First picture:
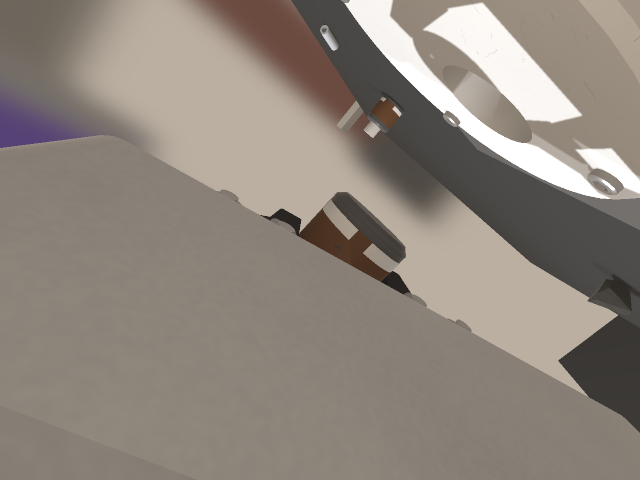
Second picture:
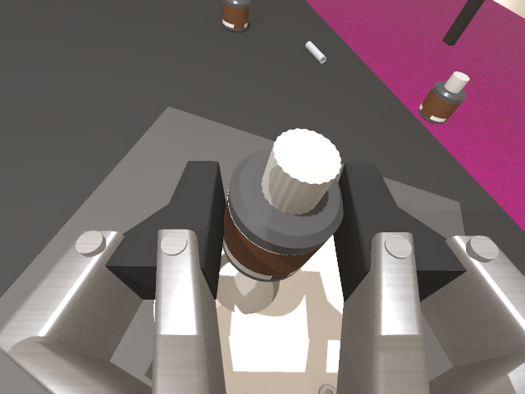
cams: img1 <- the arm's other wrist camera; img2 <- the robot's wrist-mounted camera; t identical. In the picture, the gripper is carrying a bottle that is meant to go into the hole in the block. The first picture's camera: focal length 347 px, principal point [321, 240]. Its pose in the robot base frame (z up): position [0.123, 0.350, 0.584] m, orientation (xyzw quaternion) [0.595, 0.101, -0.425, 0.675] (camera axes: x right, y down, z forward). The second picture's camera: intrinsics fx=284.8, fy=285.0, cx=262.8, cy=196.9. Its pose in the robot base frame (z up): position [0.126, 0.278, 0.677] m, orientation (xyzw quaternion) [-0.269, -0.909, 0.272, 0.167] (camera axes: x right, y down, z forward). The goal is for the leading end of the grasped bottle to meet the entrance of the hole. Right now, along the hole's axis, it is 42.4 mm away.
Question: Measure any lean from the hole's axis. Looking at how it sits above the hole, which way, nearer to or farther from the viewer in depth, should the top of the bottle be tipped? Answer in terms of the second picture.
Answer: Away from the viewer
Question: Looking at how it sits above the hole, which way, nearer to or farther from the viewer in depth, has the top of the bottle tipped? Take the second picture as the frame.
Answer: Toward the viewer
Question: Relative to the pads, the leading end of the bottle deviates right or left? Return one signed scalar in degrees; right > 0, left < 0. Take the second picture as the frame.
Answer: -11
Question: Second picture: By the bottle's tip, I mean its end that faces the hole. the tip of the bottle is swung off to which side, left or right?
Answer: left
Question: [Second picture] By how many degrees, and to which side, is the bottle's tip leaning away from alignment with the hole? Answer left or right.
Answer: 3 degrees, left
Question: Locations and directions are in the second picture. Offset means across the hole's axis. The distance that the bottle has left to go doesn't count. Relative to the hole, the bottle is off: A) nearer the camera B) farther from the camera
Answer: A
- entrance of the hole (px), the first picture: [484, 105]
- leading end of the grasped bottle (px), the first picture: [375, 219]
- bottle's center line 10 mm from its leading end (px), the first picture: [352, 243]
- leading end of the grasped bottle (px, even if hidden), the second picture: [264, 239]
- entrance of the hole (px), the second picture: [245, 278]
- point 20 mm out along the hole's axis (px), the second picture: [251, 259]
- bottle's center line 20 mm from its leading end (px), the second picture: [280, 209]
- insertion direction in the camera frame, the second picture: [-0.16, 0.58, 0.80]
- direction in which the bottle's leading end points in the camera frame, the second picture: [-0.20, 0.52, 0.83]
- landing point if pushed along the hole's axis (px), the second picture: [249, 284]
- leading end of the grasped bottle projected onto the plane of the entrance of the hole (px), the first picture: [485, 101]
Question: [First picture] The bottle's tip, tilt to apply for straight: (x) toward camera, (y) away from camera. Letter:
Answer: x
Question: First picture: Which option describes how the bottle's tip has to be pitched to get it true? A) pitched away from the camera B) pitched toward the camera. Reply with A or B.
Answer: B
